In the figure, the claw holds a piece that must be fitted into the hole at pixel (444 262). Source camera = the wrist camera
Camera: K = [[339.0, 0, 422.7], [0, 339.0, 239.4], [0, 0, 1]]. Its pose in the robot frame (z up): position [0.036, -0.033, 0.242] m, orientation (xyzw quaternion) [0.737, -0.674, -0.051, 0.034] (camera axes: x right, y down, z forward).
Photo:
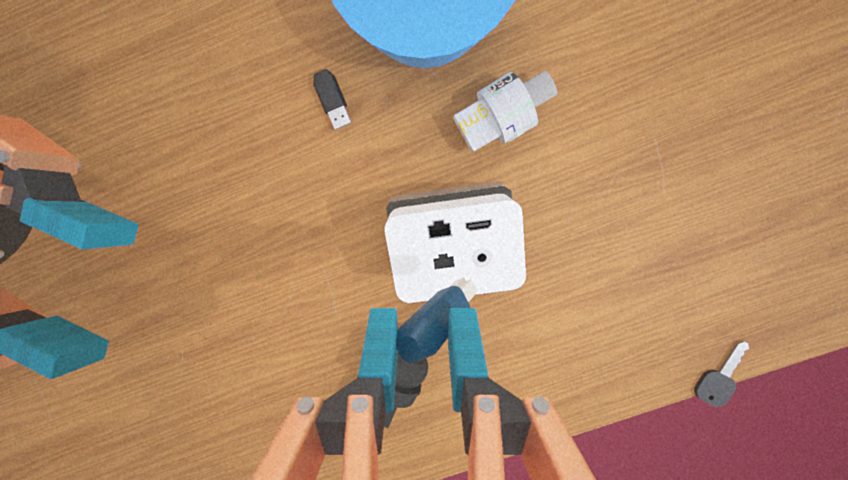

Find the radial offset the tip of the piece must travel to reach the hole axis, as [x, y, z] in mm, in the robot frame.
[0.9, 9.1, 0.6]
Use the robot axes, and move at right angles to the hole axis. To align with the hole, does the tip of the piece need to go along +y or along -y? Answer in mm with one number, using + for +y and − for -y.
+9.1
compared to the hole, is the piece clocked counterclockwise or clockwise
counterclockwise
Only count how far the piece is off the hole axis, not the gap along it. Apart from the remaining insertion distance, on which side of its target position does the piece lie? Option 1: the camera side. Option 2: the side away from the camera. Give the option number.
2
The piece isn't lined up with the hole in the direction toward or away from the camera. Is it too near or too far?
Too far
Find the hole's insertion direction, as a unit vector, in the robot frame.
[0.18, 0.04, -0.98]
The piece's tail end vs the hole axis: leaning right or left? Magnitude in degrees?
left, 28°
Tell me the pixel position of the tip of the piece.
[465, 288]
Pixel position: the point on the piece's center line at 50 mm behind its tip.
[415, 342]
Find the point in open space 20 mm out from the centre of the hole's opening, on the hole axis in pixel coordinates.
[446, 276]
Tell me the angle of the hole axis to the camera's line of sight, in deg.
22°
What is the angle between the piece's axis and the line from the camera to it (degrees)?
34°
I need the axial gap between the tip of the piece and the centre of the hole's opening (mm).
30.0 mm
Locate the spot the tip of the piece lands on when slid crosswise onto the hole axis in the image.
[447, 284]
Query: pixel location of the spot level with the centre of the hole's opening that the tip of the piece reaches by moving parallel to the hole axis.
[459, 265]
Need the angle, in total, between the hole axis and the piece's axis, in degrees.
28°
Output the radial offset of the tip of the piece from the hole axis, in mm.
9.1 mm
